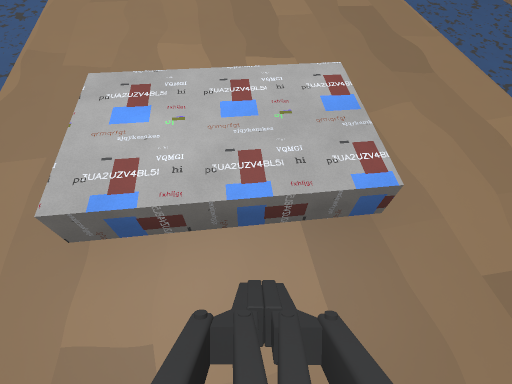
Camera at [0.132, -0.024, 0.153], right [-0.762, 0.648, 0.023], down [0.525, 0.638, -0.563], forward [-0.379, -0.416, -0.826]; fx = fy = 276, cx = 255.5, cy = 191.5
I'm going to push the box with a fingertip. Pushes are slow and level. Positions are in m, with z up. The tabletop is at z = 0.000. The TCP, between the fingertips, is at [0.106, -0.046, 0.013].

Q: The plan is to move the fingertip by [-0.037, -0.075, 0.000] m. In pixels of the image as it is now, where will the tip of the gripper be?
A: [228, 166]

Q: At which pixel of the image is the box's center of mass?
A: [225, 138]

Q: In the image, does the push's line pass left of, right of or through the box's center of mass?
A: Through it

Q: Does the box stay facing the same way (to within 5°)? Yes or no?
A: Yes

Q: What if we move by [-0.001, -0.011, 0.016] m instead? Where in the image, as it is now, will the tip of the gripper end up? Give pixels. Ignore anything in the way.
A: [248, 267]
